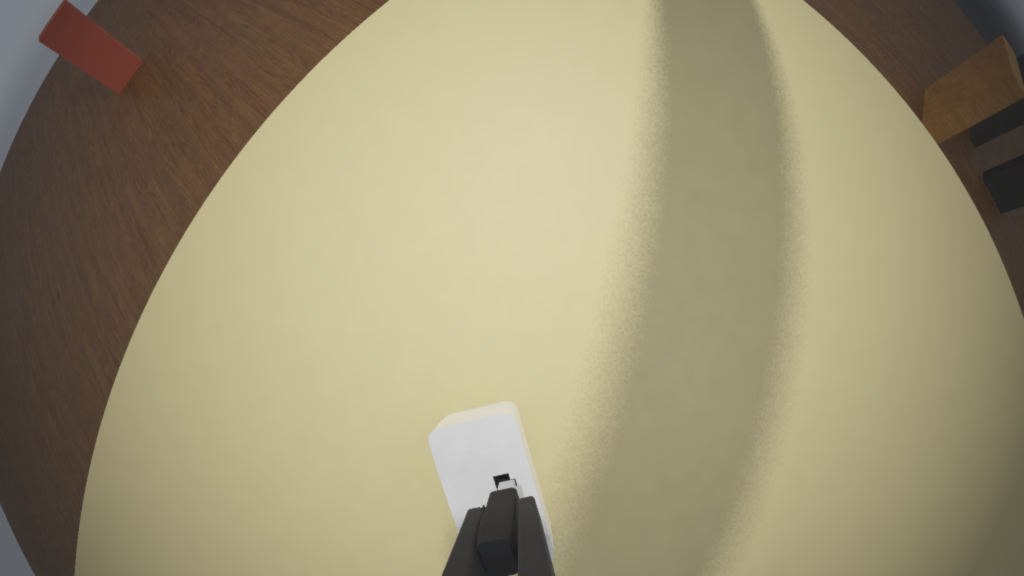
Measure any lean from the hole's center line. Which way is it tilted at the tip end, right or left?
right
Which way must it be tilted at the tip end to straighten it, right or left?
left
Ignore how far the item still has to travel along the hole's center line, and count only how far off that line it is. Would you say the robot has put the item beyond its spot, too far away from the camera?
Yes
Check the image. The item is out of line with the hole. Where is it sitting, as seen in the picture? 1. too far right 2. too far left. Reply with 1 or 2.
1
